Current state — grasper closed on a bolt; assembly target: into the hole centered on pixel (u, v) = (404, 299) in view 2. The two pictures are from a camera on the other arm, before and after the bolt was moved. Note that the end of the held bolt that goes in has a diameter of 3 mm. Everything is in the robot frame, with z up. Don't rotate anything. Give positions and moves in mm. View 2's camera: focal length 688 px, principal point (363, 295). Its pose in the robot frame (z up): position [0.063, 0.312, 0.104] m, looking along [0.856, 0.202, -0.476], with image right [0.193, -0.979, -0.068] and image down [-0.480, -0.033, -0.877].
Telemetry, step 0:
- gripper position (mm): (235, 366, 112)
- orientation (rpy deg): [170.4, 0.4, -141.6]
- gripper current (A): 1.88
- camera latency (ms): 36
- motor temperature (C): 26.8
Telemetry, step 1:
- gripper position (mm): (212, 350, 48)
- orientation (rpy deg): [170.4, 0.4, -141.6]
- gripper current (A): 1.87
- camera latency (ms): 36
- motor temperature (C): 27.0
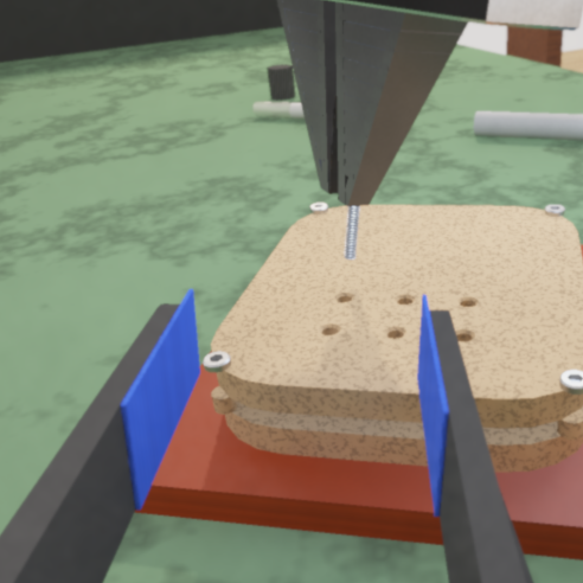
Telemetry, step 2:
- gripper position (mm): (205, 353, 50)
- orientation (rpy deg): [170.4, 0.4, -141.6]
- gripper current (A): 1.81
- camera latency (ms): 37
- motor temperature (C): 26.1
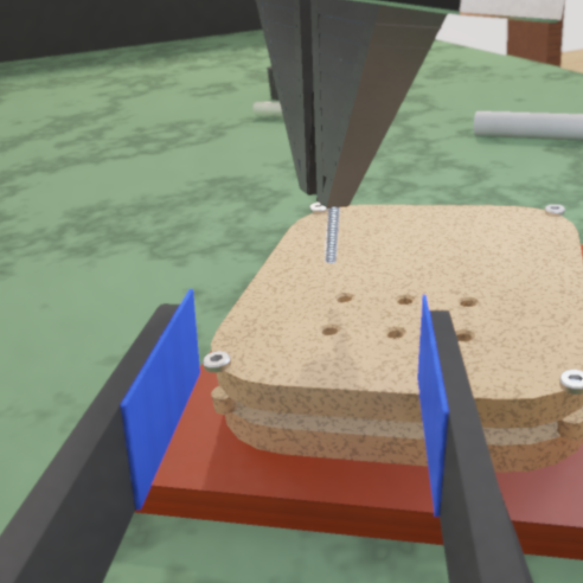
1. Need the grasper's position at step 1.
(212, 350, 48)

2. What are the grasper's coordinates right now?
(205, 353, 50)

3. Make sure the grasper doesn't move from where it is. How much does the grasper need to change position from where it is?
(0, 0, 0)

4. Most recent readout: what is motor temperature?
26.1 C
